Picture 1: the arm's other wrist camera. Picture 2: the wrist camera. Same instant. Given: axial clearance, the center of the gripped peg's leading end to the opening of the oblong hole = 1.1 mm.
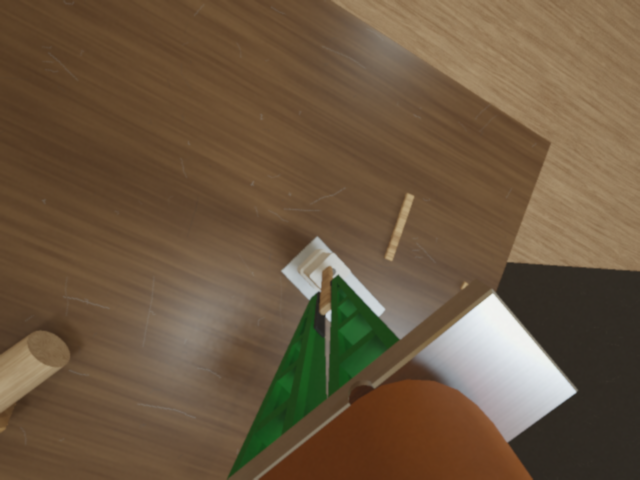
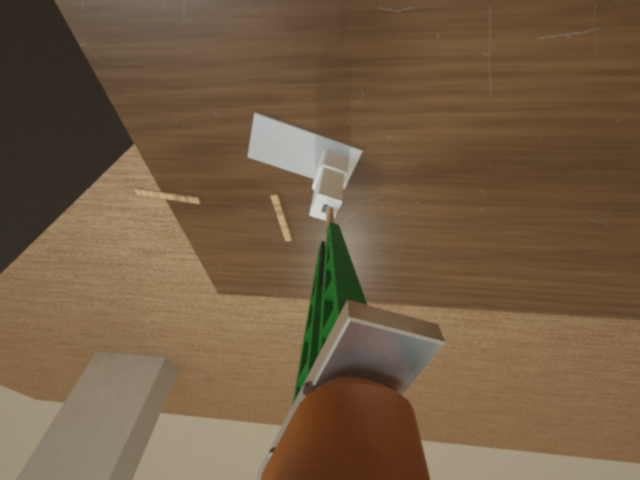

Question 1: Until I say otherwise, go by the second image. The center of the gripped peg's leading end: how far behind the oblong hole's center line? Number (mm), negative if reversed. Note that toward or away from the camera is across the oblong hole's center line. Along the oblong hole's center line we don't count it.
0.6

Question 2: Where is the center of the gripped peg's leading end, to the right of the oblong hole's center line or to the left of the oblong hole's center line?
Right

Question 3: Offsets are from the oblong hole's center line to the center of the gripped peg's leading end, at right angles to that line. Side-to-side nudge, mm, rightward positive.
-3.2 mm

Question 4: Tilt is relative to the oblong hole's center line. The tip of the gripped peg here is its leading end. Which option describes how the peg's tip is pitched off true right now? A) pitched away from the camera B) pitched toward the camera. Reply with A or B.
A

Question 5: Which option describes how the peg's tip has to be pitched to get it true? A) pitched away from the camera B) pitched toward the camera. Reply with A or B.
B

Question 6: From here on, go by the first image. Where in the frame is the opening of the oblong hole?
[330, 273]

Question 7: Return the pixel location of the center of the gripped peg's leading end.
[327, 270]

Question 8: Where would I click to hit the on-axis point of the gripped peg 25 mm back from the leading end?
[327, 283]

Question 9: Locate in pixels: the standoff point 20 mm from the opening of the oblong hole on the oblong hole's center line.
[338, 277]

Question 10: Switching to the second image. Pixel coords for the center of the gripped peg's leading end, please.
[329, 211]

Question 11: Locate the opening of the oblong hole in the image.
[325, 208]

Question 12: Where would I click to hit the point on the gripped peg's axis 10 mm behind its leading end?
[329, 218]

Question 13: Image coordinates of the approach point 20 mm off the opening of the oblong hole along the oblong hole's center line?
[321, 230]

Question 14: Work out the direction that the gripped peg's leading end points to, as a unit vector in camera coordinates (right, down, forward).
[0.00, -0.50, 0.86]

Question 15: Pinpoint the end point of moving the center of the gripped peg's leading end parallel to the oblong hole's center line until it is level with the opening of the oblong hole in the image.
[329, 210]

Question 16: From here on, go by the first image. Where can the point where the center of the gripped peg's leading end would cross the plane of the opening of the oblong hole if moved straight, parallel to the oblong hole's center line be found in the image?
[326, 270]
